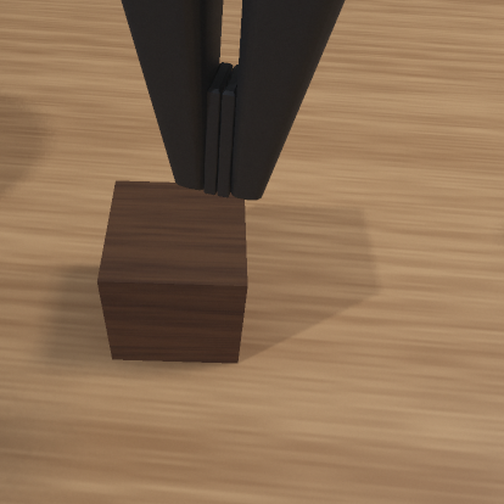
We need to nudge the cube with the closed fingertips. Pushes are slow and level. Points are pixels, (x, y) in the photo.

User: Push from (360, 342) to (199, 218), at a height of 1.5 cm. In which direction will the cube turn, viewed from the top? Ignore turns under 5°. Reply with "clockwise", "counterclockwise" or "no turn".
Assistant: counterclockwise
